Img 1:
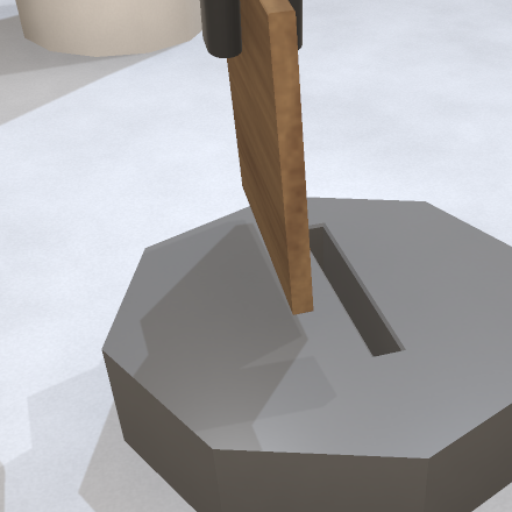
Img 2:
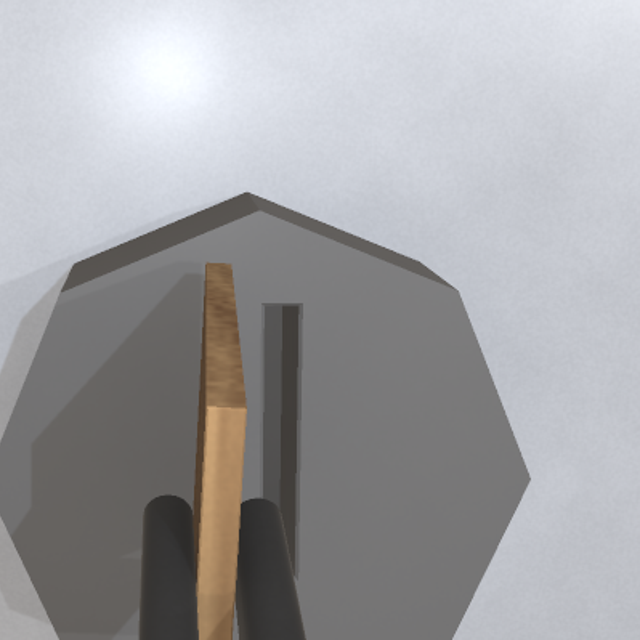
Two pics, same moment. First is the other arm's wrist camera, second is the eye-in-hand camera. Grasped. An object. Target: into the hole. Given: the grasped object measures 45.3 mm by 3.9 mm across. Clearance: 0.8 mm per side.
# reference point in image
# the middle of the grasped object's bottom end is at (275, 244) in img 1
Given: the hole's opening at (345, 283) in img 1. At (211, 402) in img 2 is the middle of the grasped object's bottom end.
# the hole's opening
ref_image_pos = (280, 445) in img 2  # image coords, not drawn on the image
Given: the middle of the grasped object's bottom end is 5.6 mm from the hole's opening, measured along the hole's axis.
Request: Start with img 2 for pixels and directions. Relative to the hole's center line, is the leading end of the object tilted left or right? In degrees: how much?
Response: Right, 3°
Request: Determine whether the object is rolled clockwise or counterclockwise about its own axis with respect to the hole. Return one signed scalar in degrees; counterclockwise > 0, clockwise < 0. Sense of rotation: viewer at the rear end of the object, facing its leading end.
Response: -3
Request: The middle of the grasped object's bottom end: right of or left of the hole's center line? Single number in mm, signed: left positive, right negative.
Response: +9.3
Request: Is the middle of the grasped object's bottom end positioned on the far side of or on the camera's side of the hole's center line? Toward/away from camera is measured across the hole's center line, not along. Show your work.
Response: Img 2: leading end at (211, 402), hole at (280, 445)
Img 1: leading end at (275, 244), hole at (345, 283)
Let g be the gap along the axis, d the offset away from img 2's camera, and s the offset to the right in img 2
s ≈ -9.3 mm
In img 2 it looks -9.3 mm out along the axis: 0.41 g + 0.91 d + 0.07 s = -9.3
In img 1 it looks 7.6 mm out along the axis: 0.84 g - 0.47 d + 0.29 s = 7.6
Solving: g = 5.5 mm, d = -12.0 mm
So: Camera's side
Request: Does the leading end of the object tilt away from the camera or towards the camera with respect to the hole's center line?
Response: Towards
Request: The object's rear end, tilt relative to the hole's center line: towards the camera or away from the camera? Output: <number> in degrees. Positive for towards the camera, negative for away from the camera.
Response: -3
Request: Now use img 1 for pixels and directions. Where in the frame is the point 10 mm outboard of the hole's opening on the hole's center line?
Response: (346, 239)
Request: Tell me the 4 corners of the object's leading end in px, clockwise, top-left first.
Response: (242, 187), (260, 184), (313, 311), (293, 315)
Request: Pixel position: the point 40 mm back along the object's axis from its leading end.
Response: (255, 40)
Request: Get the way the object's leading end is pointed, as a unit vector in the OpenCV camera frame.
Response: [0.00, 0.67, 0.75]
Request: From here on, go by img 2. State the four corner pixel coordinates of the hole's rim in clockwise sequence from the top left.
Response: (264, 306), (299, 306), (295, 578), (262, 578)
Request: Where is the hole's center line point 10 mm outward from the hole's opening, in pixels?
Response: (288, 471)
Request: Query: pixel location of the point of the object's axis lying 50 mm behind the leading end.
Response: (214, 599)
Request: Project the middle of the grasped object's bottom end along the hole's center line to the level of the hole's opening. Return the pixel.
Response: (209, 389)
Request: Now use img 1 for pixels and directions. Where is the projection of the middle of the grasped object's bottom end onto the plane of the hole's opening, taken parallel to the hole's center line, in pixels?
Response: (276, 268)
